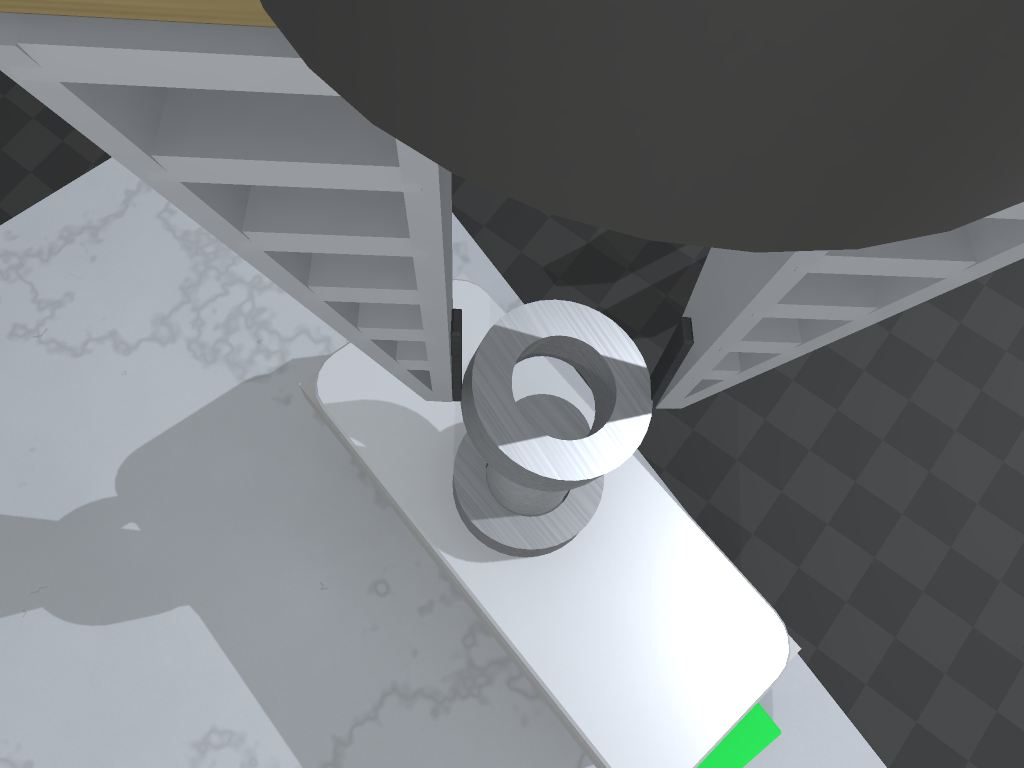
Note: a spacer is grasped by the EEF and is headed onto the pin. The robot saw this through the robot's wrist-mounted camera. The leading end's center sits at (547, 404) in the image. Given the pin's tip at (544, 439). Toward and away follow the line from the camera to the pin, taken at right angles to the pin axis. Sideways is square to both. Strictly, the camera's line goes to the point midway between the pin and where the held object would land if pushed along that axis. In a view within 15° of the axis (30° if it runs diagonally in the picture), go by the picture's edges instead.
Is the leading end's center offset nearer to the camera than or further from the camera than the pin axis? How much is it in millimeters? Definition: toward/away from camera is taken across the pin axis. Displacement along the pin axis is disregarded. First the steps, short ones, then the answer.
Leading end at (547, 404), pin at (544, 439)
Gap along the axis ≈ 2.6 mm
Pushed straight on, it lands at (545, 409)
Its miss has a component of 27.6 px further from the camera
Scale that way ≈ 5.41 px/mm
Offset = 27.6 / 5.41 = 5.1 mm
So: 5.1 mm further
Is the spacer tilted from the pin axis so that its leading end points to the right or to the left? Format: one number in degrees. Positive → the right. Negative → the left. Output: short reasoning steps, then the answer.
Leading end at (547, 404)
10 mm back along its center line: (565, 386)
If it were straight, that would be at (555, 382)
The difference has a component of 10.4 px to the right
At about 6.29 px/mm, that's 10.4 / 6.29 = 1.7 mm
Its back end leans asin(1.7 / 10) = 10° that way, so its leading end points to the left
So: -10
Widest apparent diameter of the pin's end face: 97 px
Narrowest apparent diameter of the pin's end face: 91 px
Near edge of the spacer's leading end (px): (513, 482)
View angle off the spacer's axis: 24 degrees
